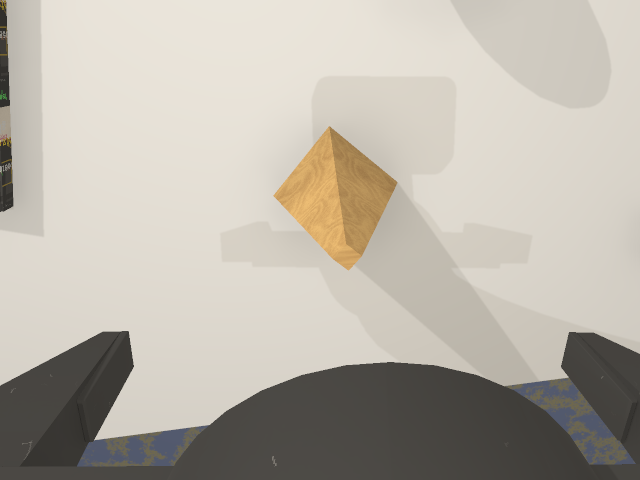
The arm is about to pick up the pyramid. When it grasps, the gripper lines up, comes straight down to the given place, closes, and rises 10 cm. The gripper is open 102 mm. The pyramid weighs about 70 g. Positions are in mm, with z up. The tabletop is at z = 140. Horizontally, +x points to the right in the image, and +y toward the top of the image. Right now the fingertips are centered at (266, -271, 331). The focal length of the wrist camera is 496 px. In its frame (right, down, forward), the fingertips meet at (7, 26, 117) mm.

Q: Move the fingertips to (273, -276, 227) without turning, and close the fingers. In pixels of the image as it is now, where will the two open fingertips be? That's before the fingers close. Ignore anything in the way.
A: (228, 220) and (462, 222)

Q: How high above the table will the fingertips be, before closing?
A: 87 mm

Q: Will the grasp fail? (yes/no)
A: yes
